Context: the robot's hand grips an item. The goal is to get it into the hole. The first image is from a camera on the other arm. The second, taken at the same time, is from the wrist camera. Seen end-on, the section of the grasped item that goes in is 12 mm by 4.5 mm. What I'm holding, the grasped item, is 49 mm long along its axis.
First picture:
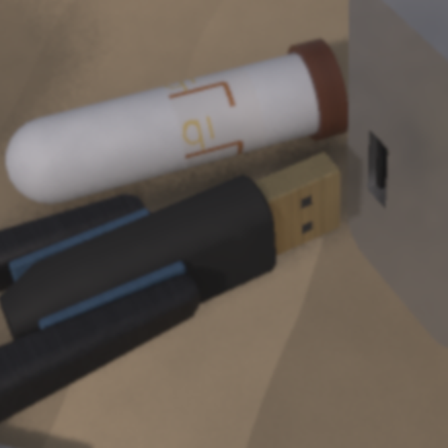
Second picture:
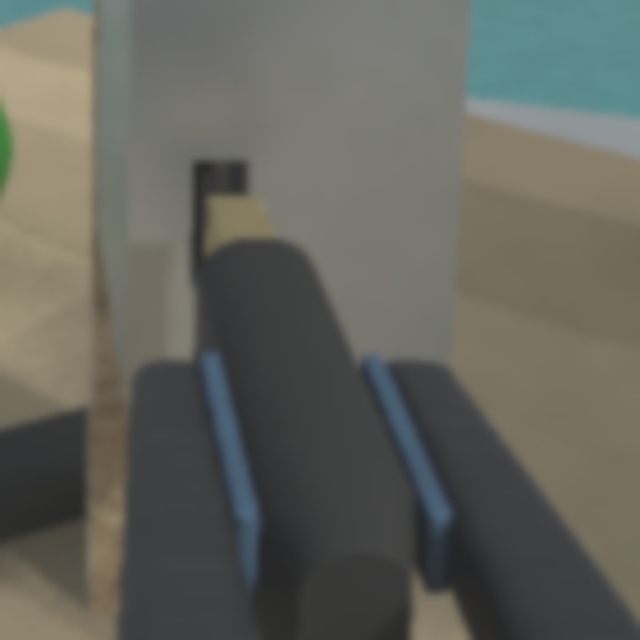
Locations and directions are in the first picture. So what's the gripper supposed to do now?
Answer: It's lined up and straight, so guide it straight in.
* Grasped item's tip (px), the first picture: [332, 189]
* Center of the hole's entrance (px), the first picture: [377, 169]
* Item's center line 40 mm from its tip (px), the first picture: [75, 304]
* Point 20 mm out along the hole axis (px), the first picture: [258, 222]
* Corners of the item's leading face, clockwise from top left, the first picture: [324, 150], [341, 169], [341, 227], [325, 208]
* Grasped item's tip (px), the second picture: [232, 263]
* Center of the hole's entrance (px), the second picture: [219, 225]
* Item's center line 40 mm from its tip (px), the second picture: [324, 545]
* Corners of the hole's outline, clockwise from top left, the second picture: [192, 159], [249, 158], [245, 291], [189, 291]
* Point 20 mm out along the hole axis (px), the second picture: [253, 331]
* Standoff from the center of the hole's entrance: 7.8 mm
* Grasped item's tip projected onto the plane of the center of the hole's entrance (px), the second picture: [220, 225]
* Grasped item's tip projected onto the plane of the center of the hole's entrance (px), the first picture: [377, 170]
